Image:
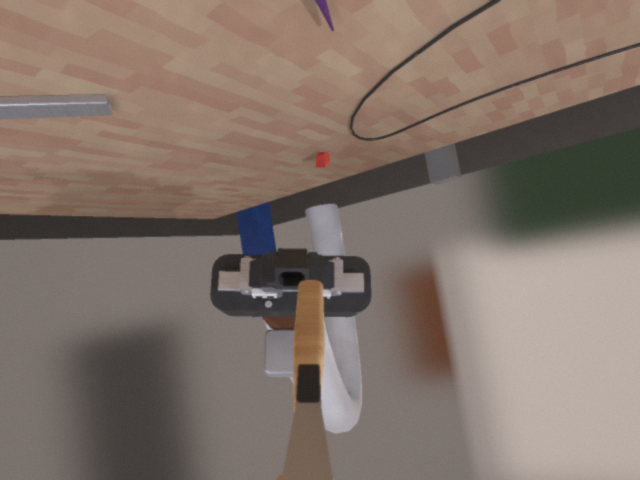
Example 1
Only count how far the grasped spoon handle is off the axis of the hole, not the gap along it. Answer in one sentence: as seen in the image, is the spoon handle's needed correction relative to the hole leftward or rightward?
Its needed correction is leftward.
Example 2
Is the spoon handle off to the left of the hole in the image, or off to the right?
It's off to the right.
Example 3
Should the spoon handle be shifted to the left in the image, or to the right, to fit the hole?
It should be shifted to the left.
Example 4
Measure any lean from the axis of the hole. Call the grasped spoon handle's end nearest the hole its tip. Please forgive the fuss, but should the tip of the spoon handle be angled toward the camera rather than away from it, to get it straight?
No
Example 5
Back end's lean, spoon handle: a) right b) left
b
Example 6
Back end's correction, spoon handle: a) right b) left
a
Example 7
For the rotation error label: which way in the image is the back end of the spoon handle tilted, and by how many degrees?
Left, 3°
